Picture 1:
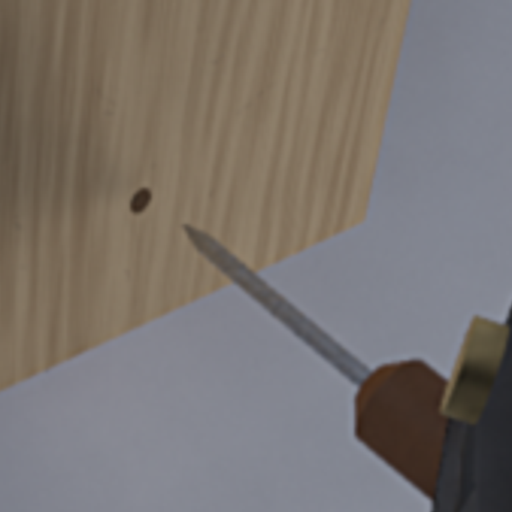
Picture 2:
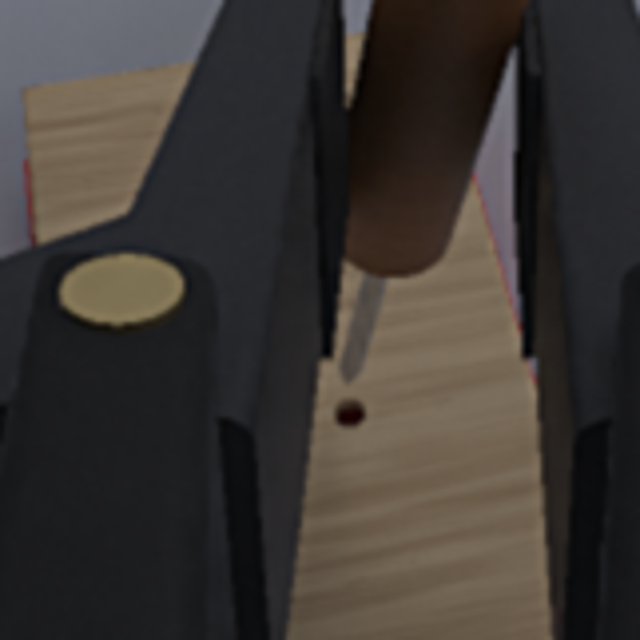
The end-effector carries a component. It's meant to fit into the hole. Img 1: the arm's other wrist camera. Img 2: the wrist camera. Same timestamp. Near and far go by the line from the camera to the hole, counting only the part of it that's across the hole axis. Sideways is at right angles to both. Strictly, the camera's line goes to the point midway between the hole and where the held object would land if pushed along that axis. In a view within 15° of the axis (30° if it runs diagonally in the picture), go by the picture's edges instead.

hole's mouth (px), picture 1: x=140, y=200
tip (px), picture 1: x=182, y=224
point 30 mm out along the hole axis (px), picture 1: x=402, y=358
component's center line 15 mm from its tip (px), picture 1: x=301, y=325
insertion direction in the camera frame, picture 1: [-0.82, -0.39, 0.42]
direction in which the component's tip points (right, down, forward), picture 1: [-0.76, -0.53, 0.37]
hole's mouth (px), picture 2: x=349, y=413
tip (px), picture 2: x=346, y=383
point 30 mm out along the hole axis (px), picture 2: x=328, y=230
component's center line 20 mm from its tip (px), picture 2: x=379, y=261
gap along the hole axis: 5 mm
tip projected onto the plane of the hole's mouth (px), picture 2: x=349, y=409
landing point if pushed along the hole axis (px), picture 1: x=143, y=200
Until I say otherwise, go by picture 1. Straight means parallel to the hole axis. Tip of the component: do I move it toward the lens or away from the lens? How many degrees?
Away from the lens, 4°
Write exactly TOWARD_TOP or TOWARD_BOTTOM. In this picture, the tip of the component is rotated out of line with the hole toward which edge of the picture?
TOWARD_TOP
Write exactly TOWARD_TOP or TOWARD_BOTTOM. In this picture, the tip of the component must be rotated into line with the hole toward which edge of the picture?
TOWARD_BOTTOM
